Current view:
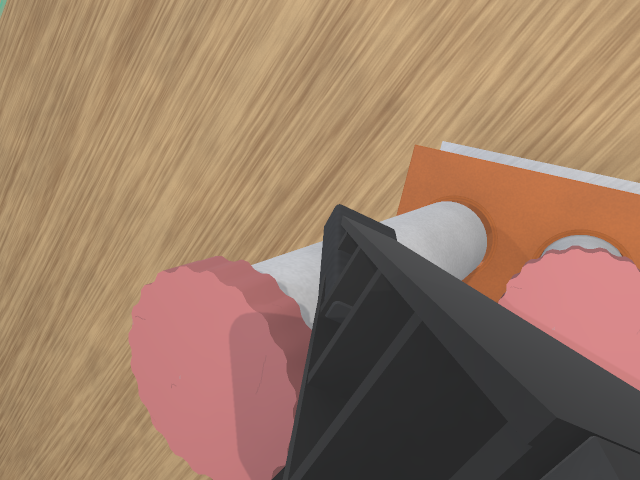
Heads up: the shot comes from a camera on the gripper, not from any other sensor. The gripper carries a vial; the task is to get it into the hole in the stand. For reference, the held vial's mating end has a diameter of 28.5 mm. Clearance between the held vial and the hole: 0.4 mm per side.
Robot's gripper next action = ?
Swing the vial's back end 4° right and 5° up in the image, pivoting on its tip. Move the vial 0.9 mm left and 0.7 mm down in the image. Then slide it straight in.
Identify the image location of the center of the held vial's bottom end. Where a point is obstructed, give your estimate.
(447, 239)
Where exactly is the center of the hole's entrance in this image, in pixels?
(452, 238)
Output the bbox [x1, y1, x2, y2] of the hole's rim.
[416, 201, 491, 275]
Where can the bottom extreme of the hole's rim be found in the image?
(451, 275)
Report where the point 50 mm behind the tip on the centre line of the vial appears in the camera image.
(392, 271)
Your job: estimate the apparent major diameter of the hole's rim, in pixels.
76 px
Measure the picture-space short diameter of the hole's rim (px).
74 px
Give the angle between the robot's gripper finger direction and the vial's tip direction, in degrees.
34°
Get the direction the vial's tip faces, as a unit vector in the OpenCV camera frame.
[0.53, -0.18, 0.83]
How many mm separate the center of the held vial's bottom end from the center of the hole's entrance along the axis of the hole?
Hard to tell when looking along the axis: probably 3 to 24 mm. A side view would settle it.
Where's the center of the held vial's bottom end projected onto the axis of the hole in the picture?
(445, 241)
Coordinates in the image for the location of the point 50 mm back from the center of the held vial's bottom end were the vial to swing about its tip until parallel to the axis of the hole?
(403, 257)
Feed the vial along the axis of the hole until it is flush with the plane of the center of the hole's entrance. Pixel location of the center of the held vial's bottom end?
(455, 236)
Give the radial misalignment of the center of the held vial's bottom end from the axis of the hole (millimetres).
1.2 mm
